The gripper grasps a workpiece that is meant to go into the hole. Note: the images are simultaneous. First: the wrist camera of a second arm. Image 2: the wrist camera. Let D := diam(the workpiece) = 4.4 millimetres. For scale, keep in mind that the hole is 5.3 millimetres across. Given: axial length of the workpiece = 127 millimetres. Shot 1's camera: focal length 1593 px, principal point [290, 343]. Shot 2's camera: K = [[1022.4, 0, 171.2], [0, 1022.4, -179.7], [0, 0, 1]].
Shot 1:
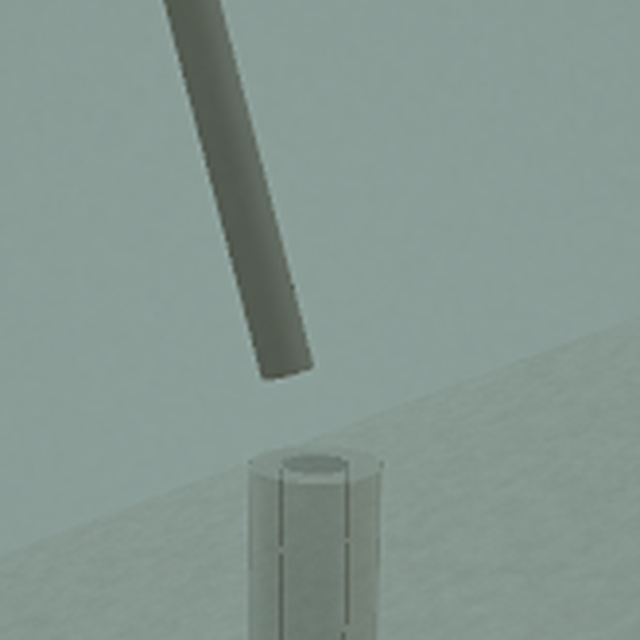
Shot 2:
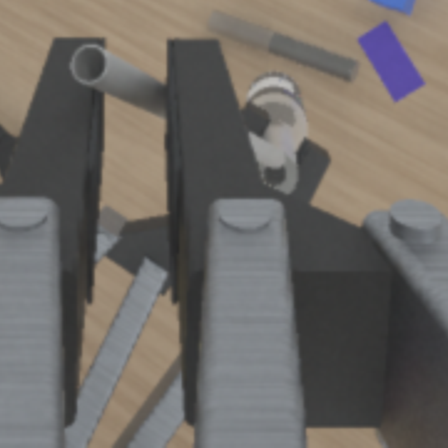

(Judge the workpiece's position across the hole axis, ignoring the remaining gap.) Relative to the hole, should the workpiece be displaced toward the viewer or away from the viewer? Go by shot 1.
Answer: Toward the viewer
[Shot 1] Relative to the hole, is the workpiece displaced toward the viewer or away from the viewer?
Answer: Away from the viewer
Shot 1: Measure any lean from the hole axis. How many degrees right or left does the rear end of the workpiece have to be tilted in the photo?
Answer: 15° right.
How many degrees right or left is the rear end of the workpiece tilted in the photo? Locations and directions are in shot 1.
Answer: 15° left.
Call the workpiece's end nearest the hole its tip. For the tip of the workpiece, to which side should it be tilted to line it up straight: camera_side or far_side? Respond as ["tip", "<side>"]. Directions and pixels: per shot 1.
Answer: ["tip", "far_side"]
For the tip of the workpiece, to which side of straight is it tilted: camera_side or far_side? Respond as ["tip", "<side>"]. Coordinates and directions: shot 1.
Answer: ["tip", "camera_side"]
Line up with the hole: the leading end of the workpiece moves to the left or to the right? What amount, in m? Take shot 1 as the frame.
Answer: Right, 0.0023 m
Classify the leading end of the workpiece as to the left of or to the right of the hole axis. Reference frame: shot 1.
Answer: Left
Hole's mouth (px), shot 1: [315, 464]
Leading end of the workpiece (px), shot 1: [288, 373]
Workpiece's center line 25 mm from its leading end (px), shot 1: [208, 64]
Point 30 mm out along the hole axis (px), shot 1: [322, 71]
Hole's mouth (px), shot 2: [274, 174]
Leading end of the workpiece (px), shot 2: [275, 158]
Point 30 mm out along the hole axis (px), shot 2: [275, 204]
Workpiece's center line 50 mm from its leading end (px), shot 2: [229, 134]
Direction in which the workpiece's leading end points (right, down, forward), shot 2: [0.25, 0.38, 0.89]
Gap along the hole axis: 0.0062 m
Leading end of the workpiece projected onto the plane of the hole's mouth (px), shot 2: [275, 153]
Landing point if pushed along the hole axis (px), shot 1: [287, 449]
